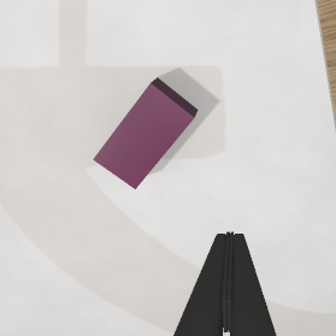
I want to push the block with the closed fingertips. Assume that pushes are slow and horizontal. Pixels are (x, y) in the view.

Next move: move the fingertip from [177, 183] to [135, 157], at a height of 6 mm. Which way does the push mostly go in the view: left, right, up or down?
left

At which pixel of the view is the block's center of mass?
[146, 134]

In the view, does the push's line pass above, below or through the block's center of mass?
Below it

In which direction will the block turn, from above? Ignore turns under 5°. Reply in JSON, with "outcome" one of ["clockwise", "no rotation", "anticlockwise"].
{"outcome": "clockwise"}
